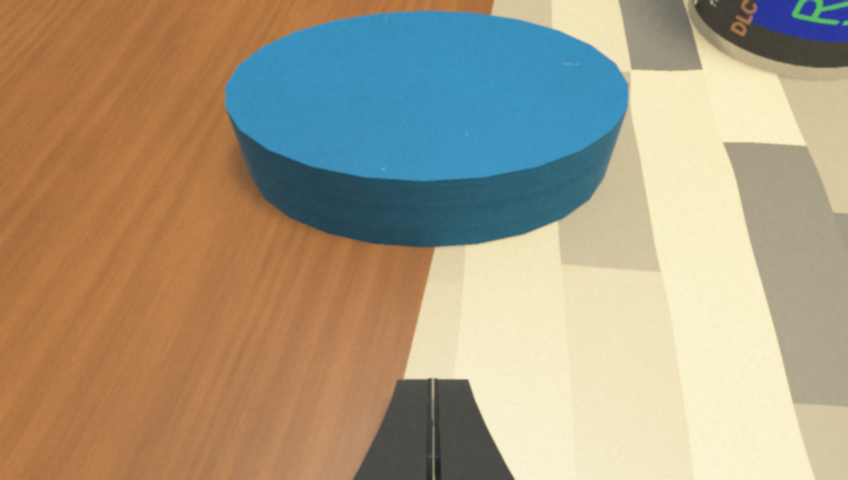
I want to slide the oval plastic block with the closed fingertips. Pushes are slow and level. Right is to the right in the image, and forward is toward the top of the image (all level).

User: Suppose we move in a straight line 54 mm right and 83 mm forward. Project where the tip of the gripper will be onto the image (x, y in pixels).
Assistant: (602, 134)

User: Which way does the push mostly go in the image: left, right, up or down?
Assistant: up

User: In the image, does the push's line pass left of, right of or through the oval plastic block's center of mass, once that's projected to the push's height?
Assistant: Right of it

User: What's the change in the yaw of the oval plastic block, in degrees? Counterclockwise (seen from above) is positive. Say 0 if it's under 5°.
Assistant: 20
